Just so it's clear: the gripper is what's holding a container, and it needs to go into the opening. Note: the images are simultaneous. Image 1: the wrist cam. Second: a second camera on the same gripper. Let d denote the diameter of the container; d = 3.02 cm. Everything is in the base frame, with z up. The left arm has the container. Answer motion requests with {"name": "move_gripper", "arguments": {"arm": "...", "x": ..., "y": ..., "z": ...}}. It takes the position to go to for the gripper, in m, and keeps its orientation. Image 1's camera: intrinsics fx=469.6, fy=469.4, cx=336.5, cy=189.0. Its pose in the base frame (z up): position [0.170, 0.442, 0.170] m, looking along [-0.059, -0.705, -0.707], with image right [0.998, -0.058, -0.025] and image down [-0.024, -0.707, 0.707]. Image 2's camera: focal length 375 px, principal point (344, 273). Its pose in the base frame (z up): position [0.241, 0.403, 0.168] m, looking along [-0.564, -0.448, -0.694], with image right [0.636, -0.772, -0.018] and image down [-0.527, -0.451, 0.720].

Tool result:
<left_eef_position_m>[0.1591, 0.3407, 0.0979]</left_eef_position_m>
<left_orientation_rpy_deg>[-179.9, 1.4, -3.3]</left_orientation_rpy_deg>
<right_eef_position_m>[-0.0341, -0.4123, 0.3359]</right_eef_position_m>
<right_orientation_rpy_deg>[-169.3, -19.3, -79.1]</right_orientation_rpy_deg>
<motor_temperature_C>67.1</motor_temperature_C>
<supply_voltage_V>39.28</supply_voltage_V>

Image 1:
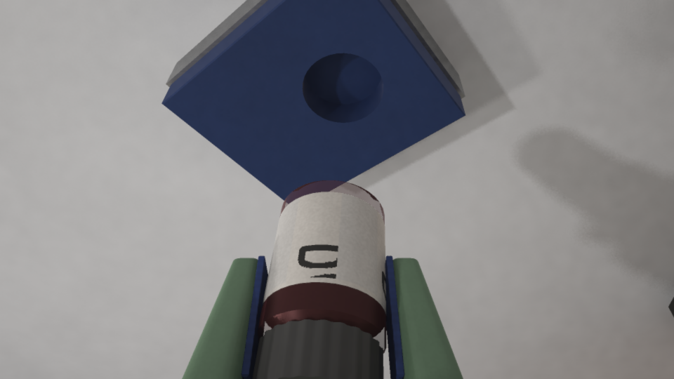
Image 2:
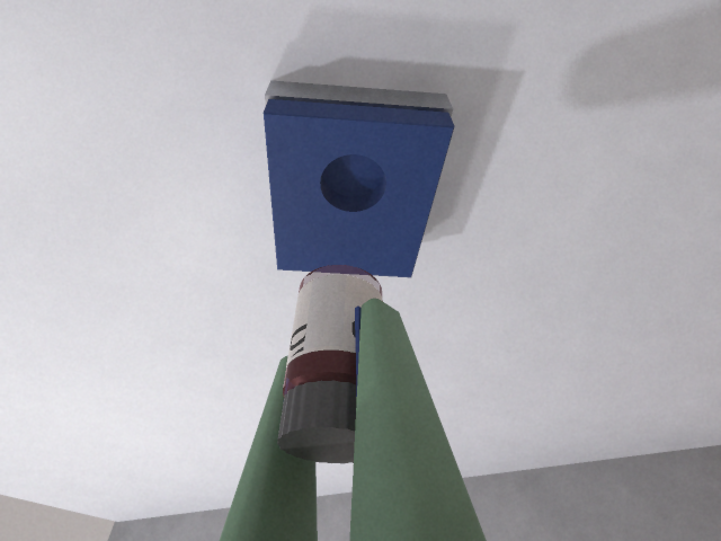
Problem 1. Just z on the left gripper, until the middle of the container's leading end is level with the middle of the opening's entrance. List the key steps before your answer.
Now at [0.1591, 0.3407, 0.0979]
Move by [0.0000, 0.0000, -0.0715]
x: 0.1591 + 0.0000 = 0.1591
y: 0.3407 + 0.0000 = 0.3407
z: 0.0979 - 0.0715 = 0.0264
Answer: {"name": "move_gripper", "arguments": {"arm": "left", "x": 0.1591, "y": 0.3407, "z": 0.0264}}
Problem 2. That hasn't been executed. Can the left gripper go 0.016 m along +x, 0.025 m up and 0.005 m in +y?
{"name": "move_gripper", "arguments": {"arm": "left", "x": 0.1751, "y": 0.3457, "z": 0.1229}}
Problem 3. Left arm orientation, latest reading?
[-179.9, 1.4, -3.3]
